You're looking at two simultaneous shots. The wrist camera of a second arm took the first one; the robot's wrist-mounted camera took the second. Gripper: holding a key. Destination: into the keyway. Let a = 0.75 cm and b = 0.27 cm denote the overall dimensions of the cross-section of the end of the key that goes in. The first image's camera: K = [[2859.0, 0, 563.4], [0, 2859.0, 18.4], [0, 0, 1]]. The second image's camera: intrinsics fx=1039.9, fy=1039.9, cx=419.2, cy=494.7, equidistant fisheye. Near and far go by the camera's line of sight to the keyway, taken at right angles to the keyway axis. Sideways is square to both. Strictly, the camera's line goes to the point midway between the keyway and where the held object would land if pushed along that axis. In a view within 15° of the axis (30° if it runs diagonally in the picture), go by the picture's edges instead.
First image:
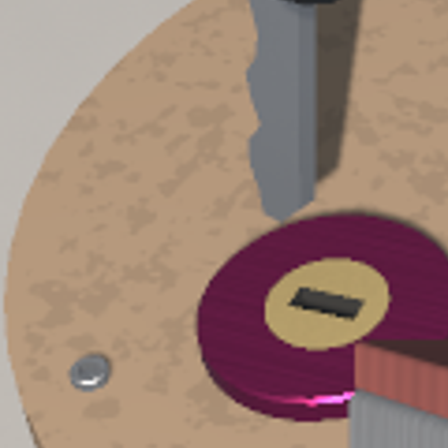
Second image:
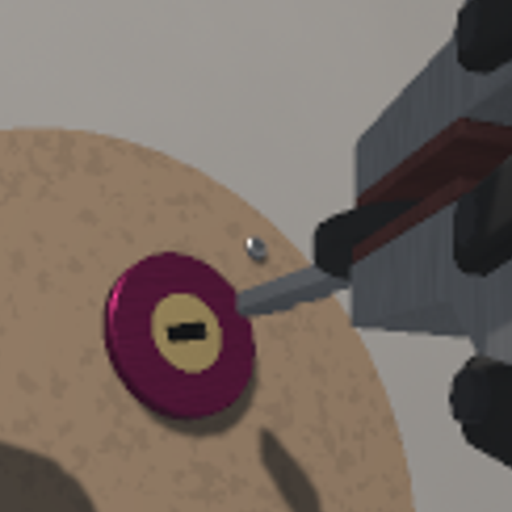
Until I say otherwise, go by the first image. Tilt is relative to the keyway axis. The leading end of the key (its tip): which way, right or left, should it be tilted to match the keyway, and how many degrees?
Right, 9°
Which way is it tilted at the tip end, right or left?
left
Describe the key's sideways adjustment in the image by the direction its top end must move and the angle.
Left, 9°
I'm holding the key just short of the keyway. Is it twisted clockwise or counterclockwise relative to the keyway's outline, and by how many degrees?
Clockwise, 13 degrees.
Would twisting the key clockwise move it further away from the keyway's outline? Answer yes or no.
Yes
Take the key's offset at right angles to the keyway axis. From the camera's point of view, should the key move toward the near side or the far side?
Toward the near side.
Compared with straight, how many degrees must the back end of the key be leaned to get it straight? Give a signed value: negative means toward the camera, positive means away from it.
-3°
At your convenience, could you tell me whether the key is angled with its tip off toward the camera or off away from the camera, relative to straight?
Toward
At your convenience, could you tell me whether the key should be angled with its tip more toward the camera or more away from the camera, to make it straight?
Away
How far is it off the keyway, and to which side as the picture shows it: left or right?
2.8 mm to the left
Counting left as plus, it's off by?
2.8 mm
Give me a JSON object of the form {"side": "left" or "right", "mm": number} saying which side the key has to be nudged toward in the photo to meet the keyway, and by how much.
{"side": "right", "mm": 2.8}
